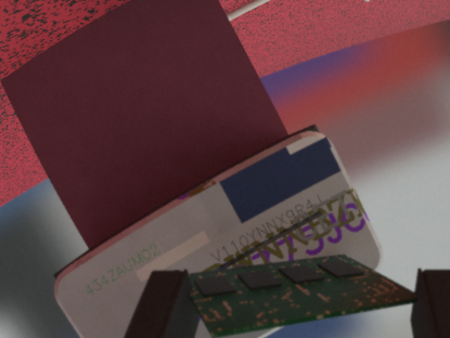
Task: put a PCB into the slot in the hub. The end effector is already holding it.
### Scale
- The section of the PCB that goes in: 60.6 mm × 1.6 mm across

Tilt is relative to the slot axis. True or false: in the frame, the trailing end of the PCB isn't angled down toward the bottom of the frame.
False

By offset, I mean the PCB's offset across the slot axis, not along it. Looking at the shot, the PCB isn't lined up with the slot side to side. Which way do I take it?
Left

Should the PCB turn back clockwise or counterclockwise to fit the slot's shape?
counterclockwise

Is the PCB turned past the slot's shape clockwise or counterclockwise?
clockwise

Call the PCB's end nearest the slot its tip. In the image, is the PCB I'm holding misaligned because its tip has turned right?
No

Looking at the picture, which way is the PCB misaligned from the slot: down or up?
Down
